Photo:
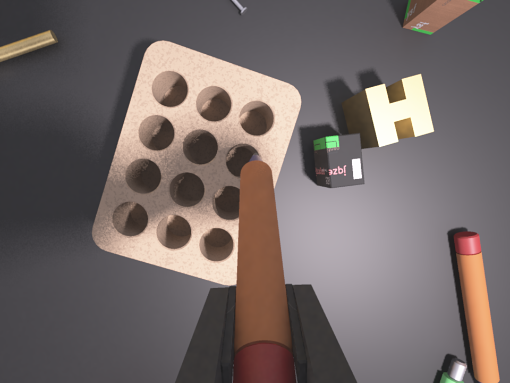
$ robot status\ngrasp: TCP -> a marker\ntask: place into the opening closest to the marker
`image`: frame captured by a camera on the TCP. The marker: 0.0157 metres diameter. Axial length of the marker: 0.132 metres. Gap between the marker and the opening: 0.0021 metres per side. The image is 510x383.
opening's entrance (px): (243, 160)
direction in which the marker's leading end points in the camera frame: [-0.02, -0.54, 0.84]
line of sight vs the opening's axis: 3°
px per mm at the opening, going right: 1.7
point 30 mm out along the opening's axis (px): (245, 159)
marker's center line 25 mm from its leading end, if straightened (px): (259, 152)
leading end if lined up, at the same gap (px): (243, 160)
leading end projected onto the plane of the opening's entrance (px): (254, 154)

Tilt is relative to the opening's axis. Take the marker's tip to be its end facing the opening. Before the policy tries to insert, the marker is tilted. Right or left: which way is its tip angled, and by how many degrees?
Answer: Right, 3 degrees

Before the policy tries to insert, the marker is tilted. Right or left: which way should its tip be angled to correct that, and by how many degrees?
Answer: Left, 3 degrees

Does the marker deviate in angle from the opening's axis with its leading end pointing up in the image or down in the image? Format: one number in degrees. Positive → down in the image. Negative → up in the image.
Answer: -29

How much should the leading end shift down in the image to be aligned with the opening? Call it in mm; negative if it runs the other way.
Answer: 4
